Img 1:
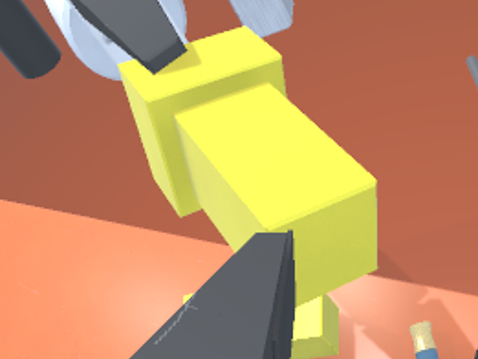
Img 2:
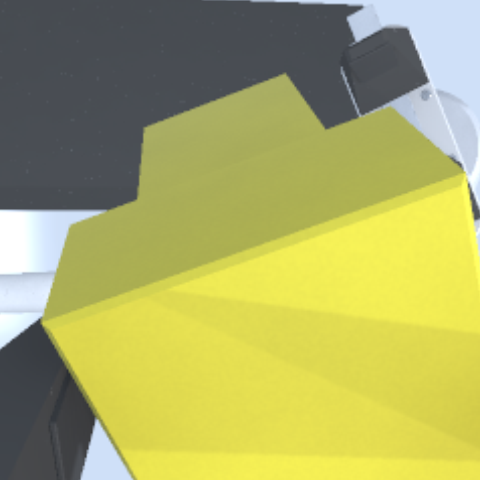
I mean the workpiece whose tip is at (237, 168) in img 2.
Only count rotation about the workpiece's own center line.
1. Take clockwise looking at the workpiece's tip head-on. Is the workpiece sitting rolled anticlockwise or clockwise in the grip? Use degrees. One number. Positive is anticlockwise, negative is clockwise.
-19
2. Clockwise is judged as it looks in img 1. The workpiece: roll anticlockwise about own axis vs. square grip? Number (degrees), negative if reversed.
-19
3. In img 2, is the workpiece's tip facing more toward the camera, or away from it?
away
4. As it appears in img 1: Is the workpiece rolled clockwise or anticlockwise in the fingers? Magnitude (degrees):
clockwise, 19°
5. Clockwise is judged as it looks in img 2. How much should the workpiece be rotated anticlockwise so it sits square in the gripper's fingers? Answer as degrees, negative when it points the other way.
-19
